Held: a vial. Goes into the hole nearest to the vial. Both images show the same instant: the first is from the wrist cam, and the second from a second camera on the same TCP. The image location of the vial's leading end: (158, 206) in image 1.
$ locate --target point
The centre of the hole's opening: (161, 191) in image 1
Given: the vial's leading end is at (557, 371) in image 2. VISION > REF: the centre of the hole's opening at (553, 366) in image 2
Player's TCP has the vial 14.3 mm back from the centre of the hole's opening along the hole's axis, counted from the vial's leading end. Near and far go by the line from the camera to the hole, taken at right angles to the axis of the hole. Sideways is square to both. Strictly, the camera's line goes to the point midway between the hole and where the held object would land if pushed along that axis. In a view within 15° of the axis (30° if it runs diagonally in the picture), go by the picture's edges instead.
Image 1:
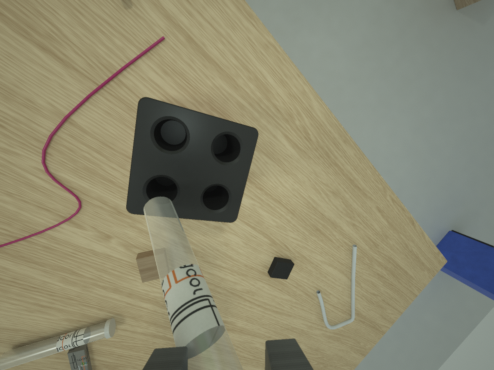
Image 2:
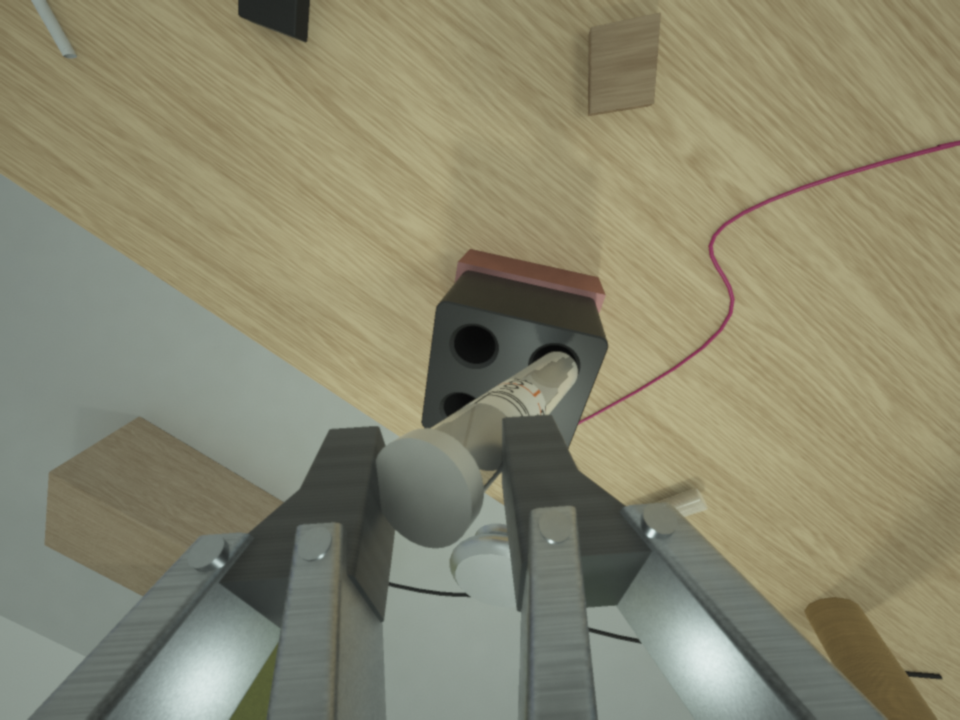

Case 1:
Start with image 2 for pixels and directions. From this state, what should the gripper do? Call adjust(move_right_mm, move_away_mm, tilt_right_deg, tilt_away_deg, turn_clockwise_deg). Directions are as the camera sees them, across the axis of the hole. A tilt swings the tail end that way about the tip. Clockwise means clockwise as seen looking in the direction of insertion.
adjust(-1.7, 5.3, 13, 17, 0)
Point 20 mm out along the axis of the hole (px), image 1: (158, 202)
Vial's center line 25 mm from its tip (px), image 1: (167, 234)
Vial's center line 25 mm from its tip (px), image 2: (542, 384)
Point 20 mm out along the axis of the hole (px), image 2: (554, 388)
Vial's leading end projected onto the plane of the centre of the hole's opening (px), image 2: (557, 356)
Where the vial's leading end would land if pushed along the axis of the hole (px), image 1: (160, 199)
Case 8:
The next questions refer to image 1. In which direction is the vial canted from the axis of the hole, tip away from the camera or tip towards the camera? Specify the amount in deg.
11.0° towards
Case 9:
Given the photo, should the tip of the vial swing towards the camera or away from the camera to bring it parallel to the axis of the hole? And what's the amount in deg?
11.0° away
